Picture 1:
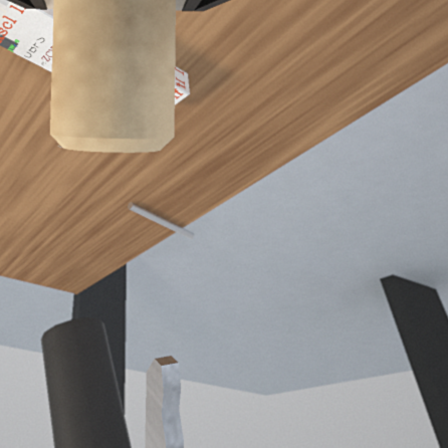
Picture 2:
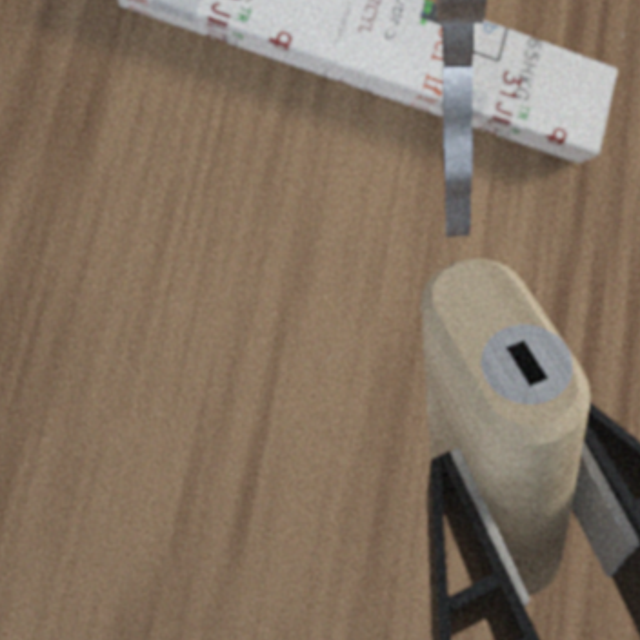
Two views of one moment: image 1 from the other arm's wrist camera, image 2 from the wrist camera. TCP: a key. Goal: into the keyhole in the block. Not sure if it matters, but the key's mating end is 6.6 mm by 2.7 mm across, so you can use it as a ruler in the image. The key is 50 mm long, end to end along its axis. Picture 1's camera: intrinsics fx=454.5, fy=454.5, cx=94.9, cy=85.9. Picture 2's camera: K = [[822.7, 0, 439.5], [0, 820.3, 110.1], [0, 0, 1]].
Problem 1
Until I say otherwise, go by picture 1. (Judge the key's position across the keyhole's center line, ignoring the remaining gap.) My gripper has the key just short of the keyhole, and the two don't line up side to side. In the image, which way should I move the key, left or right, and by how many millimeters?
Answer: Left, 9.1 mm
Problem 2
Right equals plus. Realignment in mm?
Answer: -9.1 mm
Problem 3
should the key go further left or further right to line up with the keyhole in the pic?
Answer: further left
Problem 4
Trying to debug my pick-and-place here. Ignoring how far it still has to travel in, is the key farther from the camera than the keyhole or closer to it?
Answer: Farther
